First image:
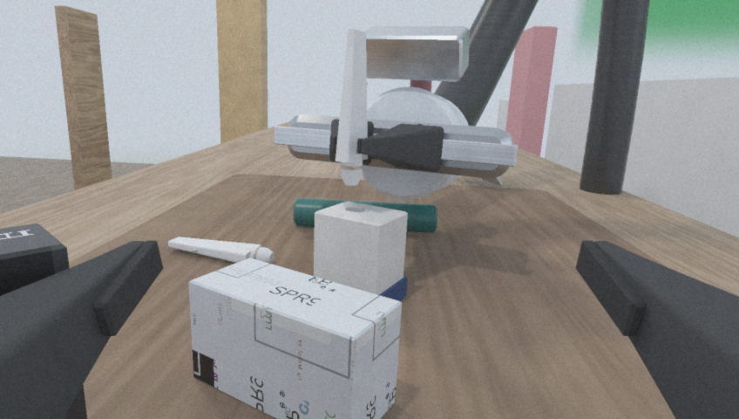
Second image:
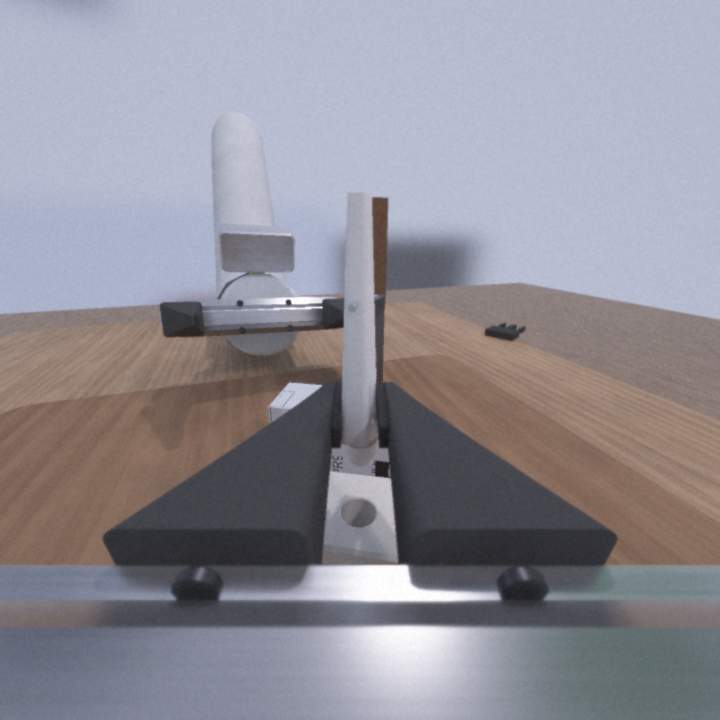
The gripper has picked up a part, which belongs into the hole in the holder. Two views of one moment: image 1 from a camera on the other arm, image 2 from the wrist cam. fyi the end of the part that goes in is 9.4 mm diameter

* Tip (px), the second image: (360, 459)
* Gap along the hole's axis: 12.6 mm
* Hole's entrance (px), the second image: (358, 511)
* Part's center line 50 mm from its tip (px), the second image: (360, 269)
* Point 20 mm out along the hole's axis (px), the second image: (358, 450)
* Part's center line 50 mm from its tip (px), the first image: (355, 67)
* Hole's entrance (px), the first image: (355, 209)
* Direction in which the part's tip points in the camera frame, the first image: [-0.05, 0.97, 0.24]
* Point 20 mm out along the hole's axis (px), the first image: (357, 166)
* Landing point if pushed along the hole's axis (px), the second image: (360, 495)

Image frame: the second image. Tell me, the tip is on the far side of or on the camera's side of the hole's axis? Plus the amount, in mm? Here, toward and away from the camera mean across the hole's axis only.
Far side, 5.6 mm

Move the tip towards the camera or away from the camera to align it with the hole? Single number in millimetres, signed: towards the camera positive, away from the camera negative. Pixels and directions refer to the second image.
5.6
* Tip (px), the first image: (351, 184)
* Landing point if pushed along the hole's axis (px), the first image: (350, 211)
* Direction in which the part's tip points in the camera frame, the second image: [0.00, 0.93, 0.37]
